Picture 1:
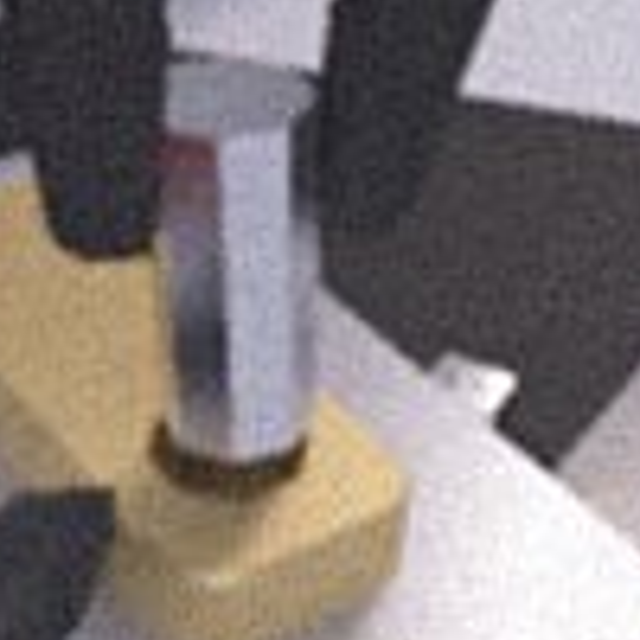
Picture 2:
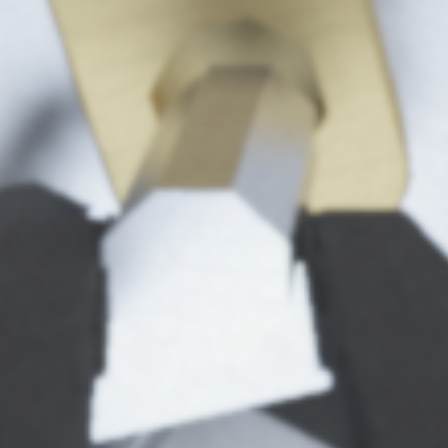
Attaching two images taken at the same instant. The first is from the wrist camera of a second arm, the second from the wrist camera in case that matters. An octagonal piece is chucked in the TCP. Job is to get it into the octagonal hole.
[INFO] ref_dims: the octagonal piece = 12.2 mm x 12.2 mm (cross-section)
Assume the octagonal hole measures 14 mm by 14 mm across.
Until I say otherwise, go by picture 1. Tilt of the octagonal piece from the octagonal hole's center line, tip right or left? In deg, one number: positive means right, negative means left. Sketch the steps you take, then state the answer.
Tip at [239, 412]
20 mm back along its center line: [230, 207]
If it were straight, that would be at [250, 208]
The difference has a component of 20.2 px left
At about 13.01 px/mm, that's 20.2 / 13.01 = 1.6 mm
Its tail end leans asin(1.6 / 20) = 5° that way, so its tip points right
=> 5
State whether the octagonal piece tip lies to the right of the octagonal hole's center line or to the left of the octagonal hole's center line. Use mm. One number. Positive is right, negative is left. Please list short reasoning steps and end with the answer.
Tip at [239, 412], octagonal hole at [228, 446]
Gap along the axis ≈ 4.7 mm
Pushed straight in, it lands at [236, 454]
Its miss has a component of 9.1 px right
Scale that way ≈ 11.43 px/mm
Offset = 9.1 / 11.43 = 0.8 mm
=> 0.8
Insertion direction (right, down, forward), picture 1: [-0.08, 0.72, 0.69]
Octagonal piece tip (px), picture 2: [240, 138]
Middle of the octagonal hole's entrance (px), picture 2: [237, 104]
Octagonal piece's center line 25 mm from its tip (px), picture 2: [203, 254]
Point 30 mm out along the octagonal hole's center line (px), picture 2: [223, 250]
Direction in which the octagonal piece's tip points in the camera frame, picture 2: [0.18, -0.40, 0.90]
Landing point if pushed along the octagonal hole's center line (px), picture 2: [242, 118]
